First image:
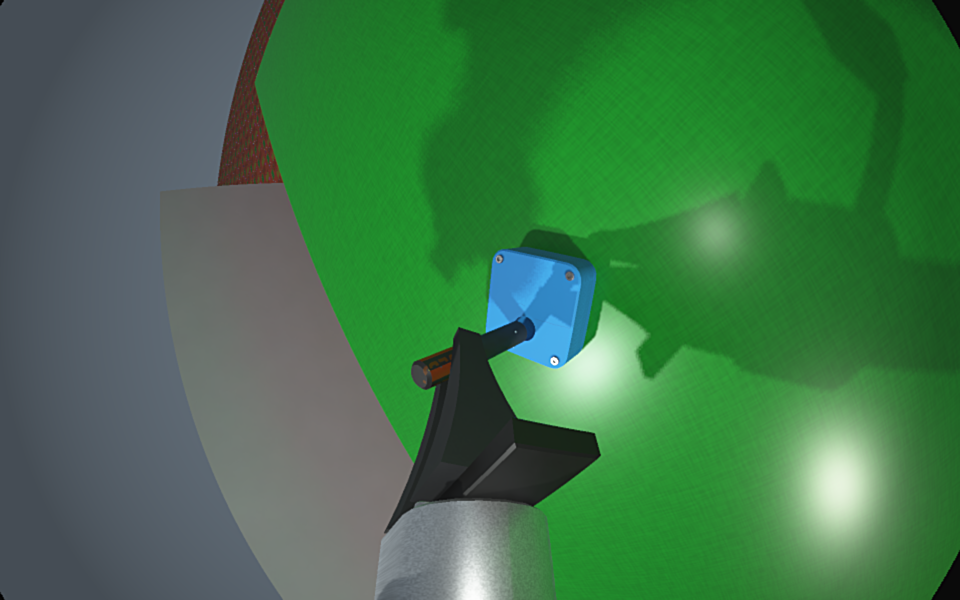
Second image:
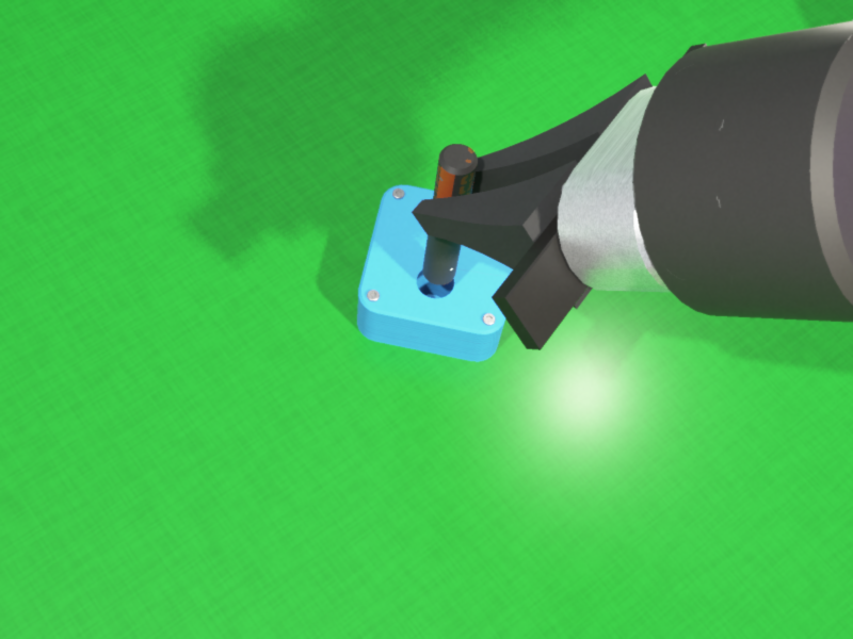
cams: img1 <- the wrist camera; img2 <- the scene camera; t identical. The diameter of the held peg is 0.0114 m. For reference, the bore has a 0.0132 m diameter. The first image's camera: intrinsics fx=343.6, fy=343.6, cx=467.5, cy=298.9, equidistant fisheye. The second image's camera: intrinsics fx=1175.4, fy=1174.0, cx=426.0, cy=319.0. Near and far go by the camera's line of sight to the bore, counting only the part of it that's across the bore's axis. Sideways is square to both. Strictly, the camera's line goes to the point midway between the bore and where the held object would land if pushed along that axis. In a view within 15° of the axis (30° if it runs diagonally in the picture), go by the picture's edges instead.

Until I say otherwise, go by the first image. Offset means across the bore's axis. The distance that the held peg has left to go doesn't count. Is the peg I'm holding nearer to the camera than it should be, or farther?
It's nearer than it should be.

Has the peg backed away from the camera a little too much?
No

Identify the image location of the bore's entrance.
(524, 328)

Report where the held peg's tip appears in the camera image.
(518, 331)

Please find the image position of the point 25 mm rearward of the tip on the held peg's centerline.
(488, 345)

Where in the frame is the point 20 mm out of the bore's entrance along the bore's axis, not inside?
(501, 339)

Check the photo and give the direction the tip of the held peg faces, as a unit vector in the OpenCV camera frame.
[0.66, -0.18, 0.73]

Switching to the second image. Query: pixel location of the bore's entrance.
(435, 282)

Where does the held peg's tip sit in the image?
(438, 272)

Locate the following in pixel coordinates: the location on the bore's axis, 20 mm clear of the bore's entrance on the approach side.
(440, 251)

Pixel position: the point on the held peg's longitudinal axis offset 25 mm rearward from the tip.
(445, 232)

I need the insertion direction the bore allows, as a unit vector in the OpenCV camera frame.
[-0.08, 0.48, 0.87]

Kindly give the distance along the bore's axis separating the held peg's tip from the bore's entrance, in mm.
6

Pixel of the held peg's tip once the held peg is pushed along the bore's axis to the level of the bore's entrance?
(437, 281)

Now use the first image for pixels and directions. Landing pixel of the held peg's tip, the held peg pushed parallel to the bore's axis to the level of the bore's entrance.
(525, 328)
